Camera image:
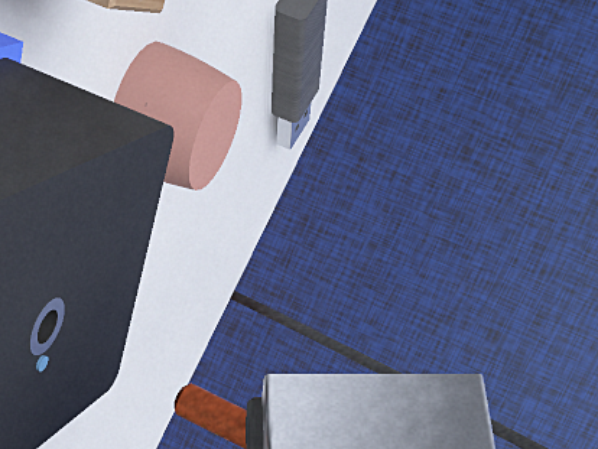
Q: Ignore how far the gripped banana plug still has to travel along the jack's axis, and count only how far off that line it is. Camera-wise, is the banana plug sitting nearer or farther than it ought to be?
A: farther
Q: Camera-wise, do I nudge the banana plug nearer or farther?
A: nearer
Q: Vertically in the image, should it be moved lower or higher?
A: Higher
